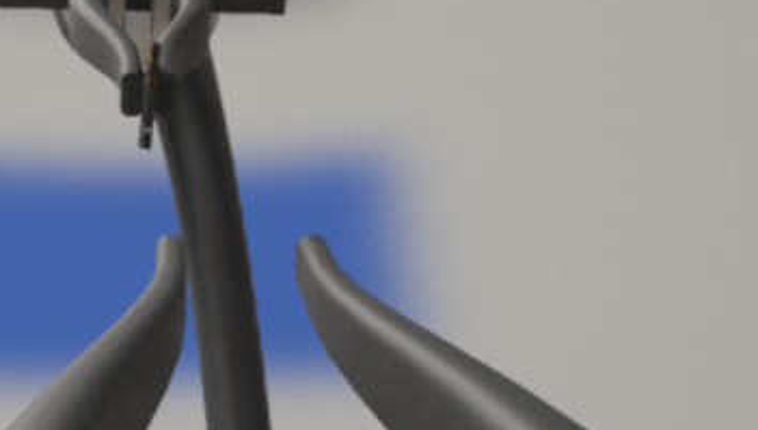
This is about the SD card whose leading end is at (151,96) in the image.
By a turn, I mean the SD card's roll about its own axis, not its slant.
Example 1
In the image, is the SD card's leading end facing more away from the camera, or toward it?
Toward

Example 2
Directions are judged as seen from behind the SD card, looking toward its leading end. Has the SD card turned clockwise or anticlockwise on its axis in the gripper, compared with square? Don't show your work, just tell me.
Anticlockwise

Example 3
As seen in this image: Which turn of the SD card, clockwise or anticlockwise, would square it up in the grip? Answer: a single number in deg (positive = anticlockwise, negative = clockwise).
+5
